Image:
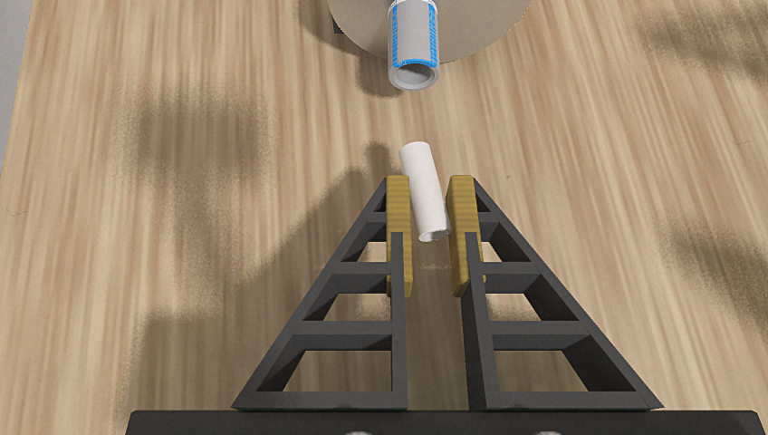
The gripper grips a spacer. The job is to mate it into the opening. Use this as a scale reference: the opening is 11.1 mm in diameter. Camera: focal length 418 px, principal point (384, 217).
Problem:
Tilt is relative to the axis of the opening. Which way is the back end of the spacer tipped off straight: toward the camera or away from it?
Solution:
The back end is tipped toward the camera.
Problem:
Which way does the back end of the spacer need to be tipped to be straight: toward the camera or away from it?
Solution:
The back end needs to be tipped away from the camera.
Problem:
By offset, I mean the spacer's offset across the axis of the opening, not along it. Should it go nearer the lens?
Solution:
No
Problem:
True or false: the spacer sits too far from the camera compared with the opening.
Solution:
False
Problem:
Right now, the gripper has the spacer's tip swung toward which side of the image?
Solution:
Left
